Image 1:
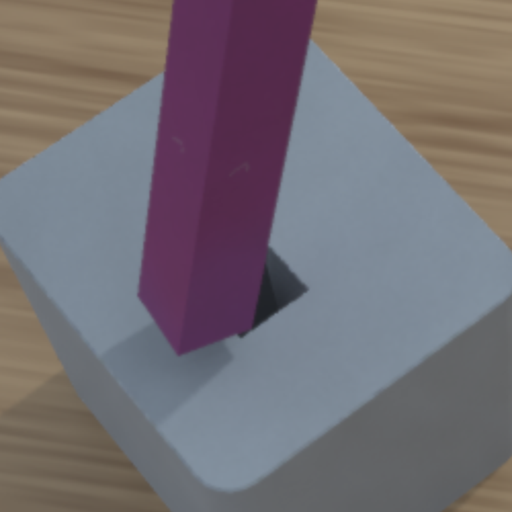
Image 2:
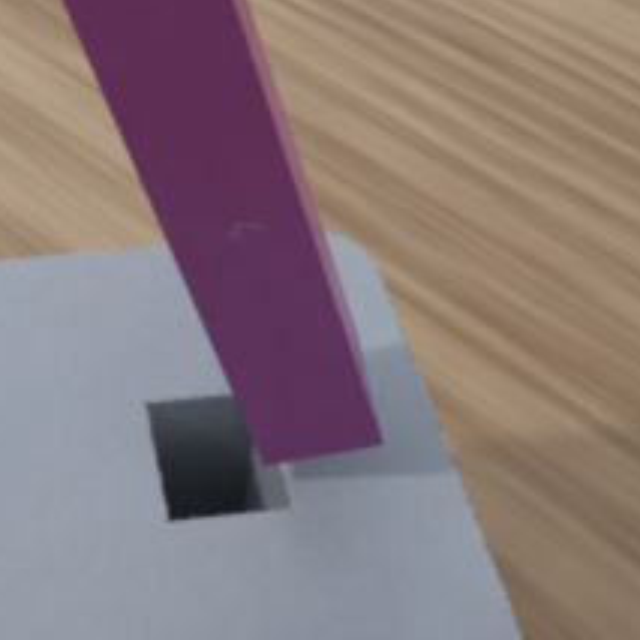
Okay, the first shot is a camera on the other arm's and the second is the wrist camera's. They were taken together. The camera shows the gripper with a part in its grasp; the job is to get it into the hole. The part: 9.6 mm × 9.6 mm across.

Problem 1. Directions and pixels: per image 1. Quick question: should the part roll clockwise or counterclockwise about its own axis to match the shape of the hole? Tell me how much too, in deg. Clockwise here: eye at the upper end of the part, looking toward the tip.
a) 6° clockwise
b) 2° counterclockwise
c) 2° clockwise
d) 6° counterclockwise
d
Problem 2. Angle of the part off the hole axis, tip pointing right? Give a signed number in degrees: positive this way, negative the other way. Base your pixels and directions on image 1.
-17
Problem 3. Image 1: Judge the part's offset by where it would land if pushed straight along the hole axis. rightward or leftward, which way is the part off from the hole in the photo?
leftward
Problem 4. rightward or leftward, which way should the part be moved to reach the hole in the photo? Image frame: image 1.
rightward
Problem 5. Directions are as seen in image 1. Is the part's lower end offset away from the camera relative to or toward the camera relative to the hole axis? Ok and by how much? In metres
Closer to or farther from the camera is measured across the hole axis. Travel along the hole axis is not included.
0.0038 m toward
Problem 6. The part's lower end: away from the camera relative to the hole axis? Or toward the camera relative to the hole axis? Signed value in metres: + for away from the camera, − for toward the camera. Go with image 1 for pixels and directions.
-0.0038
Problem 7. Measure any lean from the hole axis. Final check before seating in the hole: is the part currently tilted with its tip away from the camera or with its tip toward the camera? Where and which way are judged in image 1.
It is tilted with its tip 7° toward the camera.
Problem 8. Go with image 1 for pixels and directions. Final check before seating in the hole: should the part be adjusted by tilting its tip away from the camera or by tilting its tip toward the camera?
It should be adjusted by tilting its tip 7° away from the camera.
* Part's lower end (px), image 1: (194, 312)
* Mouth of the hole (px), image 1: (249, 285)
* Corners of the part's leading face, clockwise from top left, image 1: (137, 295), (210, 270), (251, 329), (177, 356)
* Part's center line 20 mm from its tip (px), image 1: (213, 196)
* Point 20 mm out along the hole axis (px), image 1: (224, 197)
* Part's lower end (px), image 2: (312, 397)
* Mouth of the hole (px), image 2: (217, 452)
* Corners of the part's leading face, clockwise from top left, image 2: (246, 354), (357, 332), (383, 445), (264, 466)
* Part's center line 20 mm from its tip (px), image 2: (257, 252)
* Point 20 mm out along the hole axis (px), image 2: (235, 294)
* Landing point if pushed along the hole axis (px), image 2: (306, 429)
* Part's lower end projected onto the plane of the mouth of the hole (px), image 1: (200, 329)
